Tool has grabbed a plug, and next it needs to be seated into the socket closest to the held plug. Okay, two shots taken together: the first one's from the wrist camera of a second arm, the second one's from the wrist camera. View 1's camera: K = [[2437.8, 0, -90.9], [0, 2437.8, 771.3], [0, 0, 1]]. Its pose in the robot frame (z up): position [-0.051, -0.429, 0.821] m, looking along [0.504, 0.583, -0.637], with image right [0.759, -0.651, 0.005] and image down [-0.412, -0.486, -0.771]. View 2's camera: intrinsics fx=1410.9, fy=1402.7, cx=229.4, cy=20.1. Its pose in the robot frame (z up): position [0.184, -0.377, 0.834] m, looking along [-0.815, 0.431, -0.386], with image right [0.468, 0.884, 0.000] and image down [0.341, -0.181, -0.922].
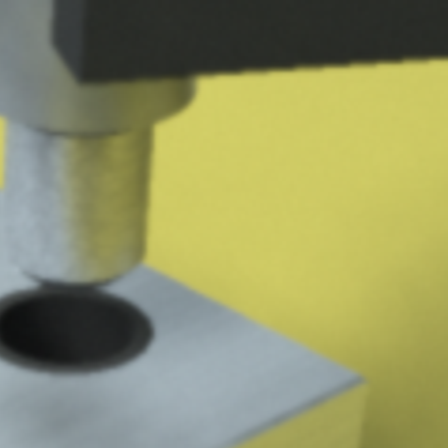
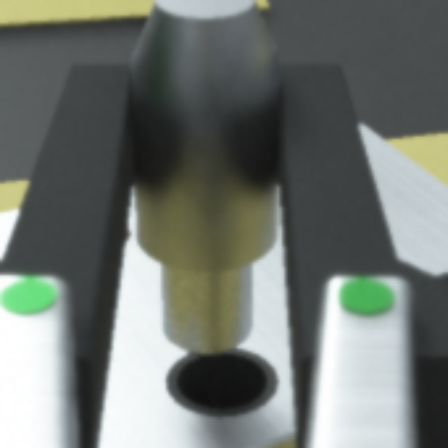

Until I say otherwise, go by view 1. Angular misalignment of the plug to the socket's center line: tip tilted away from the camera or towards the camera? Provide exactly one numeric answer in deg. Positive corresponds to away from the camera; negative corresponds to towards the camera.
0
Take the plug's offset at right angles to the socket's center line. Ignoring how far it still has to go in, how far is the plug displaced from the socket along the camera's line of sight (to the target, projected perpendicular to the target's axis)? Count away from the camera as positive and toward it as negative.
-1.7 mm
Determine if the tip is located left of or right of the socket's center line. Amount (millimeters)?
Right, 0.4 mm
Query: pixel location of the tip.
[73, 266]
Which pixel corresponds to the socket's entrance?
[64, 329]
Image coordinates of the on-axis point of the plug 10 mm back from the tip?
[79, 137]
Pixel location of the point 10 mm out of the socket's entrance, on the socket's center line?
[70, 206]
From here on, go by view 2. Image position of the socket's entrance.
[222, 380]
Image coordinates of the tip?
[207, 337]
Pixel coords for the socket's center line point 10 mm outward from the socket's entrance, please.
[221, 309]
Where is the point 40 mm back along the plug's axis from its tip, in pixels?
[205, 20]
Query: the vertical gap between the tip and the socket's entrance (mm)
6.1 mm
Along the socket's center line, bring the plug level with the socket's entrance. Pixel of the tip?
[207, 380]
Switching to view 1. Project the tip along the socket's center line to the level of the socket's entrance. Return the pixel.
[69, 340]
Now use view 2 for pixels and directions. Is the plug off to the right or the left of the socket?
It's off to the left.
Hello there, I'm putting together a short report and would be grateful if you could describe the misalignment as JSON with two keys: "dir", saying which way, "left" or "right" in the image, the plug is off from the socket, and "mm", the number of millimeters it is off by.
{"dir": "left", "mm": 1.7}
